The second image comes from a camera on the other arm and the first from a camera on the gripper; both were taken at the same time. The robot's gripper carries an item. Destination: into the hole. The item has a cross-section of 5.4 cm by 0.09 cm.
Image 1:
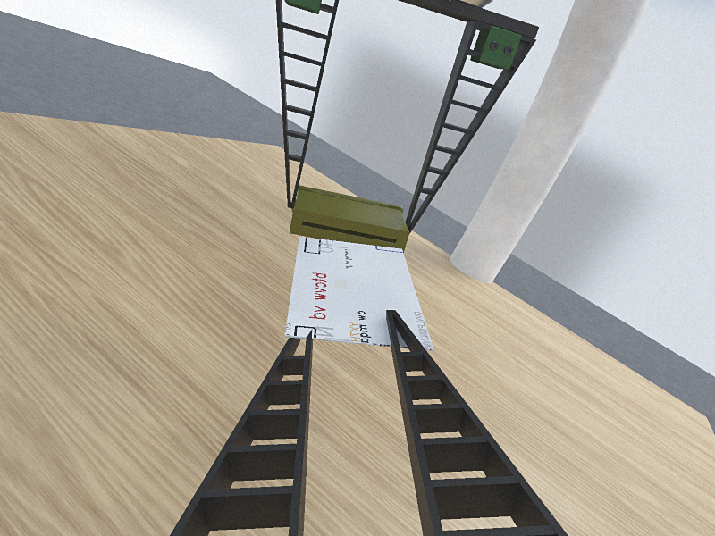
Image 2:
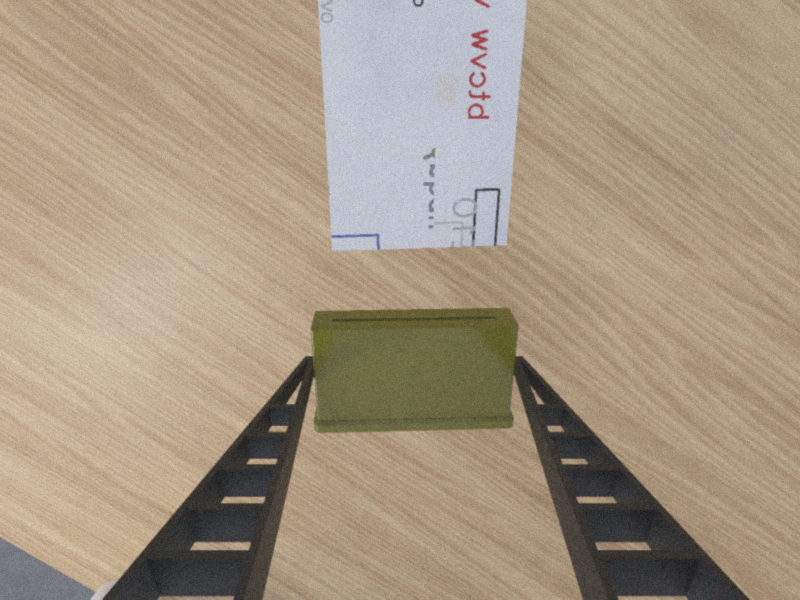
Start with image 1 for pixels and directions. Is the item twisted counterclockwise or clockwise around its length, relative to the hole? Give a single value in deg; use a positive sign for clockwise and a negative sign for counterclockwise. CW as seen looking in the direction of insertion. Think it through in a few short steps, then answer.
Across its leading end, its midline runs from (302, 237) to (399, 249)
Matched to the hole, that would run from (302, 234) to (398, 252)
So it's rolled about 4° counterclockwise
Final answer: -4

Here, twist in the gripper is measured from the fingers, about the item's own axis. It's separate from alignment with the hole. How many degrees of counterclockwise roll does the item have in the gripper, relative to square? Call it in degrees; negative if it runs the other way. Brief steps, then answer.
Across its leading end, its midline runs from (302, 237) to (399, 249)
Square in the fingers, that would run from (301, 244) to (400, 242)
So it's rolled about 9° clockwise
Final answer: -9

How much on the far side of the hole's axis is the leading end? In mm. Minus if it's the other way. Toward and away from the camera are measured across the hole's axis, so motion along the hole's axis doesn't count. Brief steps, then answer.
Image 1: leading end at (351, 243), hole at (350, 232)
Image 2: leading end at (420, 247), hole at (414, 318)
Let g be the gap along the axis, d the offset away from image 1's camera, and s the offset to the right in image 1
s ≈ 0.1 mm
In image 1 it looks 5.6 mm out along the axis: 0.4 g + 0.92 d = 5.6
In image 2 it looks 21.8 mm out along the axis: 0.9 g + 0.4 d - 0.16 s = 21.8
Solving: g = 26.7 mm, d = -5.5 mm
Final answer: -5.5

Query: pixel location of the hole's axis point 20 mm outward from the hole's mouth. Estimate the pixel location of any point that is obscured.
(351, 247)

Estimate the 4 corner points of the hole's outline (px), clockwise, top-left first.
(302, 221), (396, 239), (395, 243), (302, 225)

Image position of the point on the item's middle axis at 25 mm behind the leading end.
(353, 265)

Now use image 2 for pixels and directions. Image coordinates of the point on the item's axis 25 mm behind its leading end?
(421, 165)

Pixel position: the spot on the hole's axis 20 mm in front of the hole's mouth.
(414, 262)

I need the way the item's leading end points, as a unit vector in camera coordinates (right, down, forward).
[0.00, 0.92, 0.40]

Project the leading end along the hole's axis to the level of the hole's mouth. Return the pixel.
(419, 325)

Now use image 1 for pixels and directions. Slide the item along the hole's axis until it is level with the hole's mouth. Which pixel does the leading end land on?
(349, 224)
